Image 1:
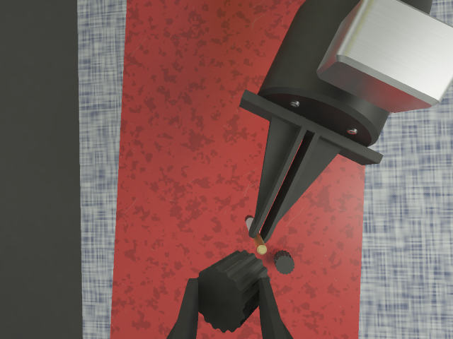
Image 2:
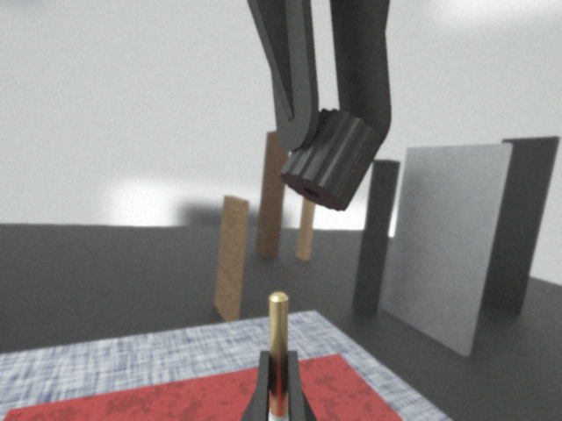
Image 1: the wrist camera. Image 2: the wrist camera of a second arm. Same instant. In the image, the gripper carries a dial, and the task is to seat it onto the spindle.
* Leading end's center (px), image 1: (246,276)
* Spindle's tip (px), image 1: (262,250)
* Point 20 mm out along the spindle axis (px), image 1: (269,266)
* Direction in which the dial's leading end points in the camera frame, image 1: [0.55, -0.03, 0.83]
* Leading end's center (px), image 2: (311,193)
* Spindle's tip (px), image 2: (278,294)
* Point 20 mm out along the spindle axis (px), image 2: (278,222)
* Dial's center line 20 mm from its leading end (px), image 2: (345,133)
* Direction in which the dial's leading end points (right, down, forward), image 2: [-0.49, 0.86, -0.13]
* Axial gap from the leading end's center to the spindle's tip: 27 mm
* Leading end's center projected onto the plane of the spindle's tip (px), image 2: (310,287)
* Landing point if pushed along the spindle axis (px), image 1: (241,251)
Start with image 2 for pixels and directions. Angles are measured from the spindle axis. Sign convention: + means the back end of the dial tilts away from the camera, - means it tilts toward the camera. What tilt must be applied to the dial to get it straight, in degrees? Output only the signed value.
-18
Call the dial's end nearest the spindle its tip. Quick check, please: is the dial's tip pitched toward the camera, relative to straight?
Yes
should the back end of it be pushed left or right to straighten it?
left
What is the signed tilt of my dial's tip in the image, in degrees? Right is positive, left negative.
-28°
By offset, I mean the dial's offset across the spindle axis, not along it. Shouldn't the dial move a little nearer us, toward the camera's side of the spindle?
Yes
